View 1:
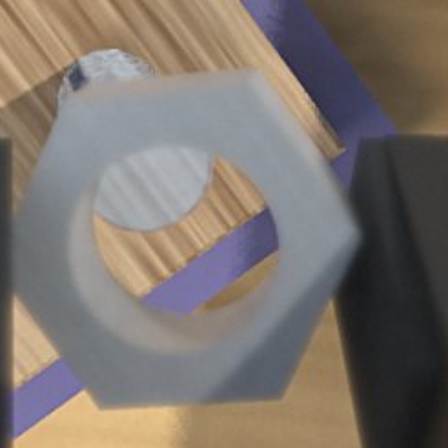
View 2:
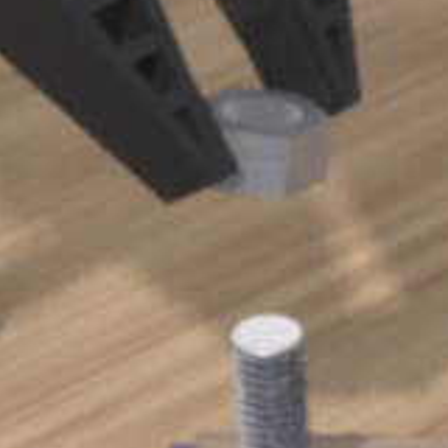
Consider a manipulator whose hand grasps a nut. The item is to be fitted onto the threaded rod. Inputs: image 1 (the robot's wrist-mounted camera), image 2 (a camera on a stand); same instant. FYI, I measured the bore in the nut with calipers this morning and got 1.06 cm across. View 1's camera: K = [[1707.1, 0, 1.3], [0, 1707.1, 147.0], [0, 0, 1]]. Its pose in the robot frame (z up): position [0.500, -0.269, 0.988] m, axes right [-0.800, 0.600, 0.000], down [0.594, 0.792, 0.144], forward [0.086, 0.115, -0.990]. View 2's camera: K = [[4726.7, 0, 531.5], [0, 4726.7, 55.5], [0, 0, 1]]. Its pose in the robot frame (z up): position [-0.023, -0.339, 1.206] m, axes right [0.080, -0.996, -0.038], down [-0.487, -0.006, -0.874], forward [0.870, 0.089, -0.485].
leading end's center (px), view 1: (187, 219)
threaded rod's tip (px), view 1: (143, 165)
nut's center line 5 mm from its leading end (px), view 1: (179, 236)
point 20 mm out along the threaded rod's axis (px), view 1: (171, 218)
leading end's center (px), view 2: (257, 172)
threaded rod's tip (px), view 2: (266, 333)
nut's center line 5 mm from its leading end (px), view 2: (259, 137)
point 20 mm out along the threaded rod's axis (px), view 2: (256, 204)
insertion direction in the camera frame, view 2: [0.04, 0.87, 0.49]
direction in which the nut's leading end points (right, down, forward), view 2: [-0.09, 0.93, 0.35]
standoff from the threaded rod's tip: 25 mm
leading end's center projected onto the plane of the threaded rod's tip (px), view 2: (269, 337)
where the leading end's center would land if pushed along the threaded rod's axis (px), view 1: (148, 151)
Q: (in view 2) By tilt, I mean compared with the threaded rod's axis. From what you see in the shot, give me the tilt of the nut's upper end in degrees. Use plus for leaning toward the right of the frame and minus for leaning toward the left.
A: 8°
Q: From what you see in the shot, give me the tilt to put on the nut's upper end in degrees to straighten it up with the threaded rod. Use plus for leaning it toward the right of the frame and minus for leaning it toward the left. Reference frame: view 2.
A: -8°
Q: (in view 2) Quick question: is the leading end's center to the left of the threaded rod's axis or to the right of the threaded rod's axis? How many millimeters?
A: 0 mm
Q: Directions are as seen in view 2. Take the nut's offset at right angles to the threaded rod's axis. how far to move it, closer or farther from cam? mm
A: farther, 1 mm
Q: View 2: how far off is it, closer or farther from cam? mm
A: closer, 1 mm
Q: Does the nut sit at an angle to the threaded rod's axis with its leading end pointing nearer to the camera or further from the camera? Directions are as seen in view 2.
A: nearer
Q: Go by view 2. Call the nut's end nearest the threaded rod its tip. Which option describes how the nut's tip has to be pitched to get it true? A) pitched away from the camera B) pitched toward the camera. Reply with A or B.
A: A
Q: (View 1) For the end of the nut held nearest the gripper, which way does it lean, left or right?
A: left
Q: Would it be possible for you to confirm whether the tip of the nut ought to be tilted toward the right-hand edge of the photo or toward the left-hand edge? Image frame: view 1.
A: It ought to be tilted toward the left-hand edge.
